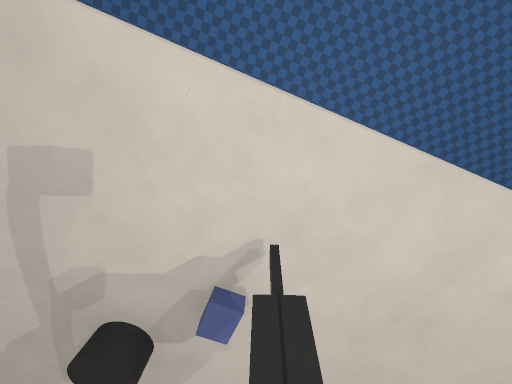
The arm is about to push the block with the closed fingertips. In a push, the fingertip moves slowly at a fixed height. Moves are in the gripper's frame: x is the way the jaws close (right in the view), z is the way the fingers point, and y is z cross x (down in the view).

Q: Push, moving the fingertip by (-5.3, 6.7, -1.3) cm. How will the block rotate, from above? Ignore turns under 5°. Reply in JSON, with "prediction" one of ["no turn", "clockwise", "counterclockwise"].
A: {"prediction": "counterclockwise"}

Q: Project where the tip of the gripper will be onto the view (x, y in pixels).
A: (212, 315)
